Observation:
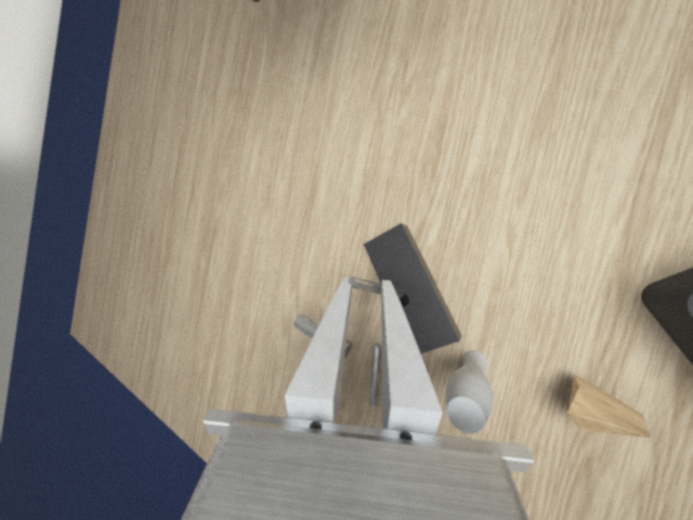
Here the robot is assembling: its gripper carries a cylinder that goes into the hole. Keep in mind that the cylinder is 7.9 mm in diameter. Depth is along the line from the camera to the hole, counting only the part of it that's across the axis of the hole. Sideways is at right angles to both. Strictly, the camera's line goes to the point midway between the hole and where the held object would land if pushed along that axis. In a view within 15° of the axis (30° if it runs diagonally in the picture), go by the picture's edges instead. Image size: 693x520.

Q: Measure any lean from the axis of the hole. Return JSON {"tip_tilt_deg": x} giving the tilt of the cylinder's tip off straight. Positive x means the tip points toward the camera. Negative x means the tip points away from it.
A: {"tip_tilt_deg": 19}
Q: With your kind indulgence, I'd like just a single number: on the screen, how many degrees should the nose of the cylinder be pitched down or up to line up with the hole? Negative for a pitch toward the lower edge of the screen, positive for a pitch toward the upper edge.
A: +20°
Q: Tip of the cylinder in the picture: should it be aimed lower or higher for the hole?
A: higher
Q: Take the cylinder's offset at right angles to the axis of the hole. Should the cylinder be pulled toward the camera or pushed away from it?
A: pushed
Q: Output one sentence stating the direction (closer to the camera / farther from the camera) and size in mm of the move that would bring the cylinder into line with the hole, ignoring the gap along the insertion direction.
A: Move it 2 mm farther from the camera.
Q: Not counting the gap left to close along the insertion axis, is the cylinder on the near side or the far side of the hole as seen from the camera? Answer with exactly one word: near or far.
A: near
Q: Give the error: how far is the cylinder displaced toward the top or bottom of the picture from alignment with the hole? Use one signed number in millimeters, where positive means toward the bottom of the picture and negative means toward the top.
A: -4 mm
